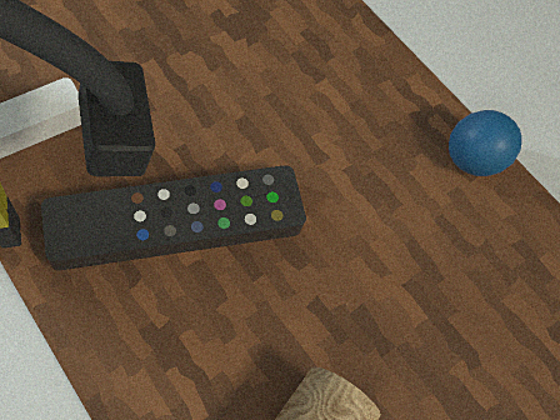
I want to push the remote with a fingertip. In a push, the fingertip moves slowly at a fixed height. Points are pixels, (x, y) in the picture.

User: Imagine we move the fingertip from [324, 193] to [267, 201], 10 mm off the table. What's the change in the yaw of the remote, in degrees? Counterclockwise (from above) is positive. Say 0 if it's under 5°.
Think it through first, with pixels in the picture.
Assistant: In the picture, it goes mostly left.
The center of mass is at [173, 217].
The push's line passes through the center of mass.
Pushing left, through the center of mass, slides it with almost no turn.
Answer: 0
